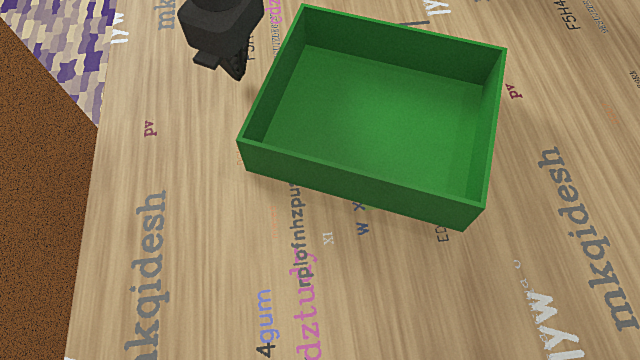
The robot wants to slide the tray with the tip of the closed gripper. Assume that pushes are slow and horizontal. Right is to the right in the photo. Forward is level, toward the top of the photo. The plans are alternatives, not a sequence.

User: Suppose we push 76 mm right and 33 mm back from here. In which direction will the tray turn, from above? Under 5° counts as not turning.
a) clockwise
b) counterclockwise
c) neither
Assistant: c

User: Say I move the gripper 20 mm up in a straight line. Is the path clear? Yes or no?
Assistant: Yes

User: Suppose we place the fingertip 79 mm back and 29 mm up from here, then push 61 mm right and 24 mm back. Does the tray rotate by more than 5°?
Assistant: Yes.
